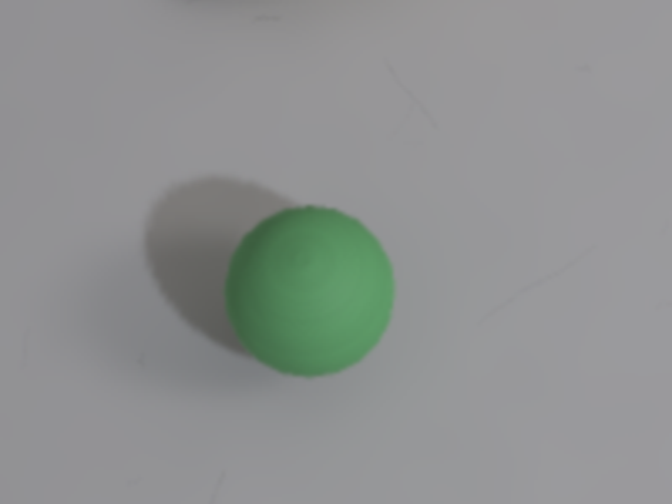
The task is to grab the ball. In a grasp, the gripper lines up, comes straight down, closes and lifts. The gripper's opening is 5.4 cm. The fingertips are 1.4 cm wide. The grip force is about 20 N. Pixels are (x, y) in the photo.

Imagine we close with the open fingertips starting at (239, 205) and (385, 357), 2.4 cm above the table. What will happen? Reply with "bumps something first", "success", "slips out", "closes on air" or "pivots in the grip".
success
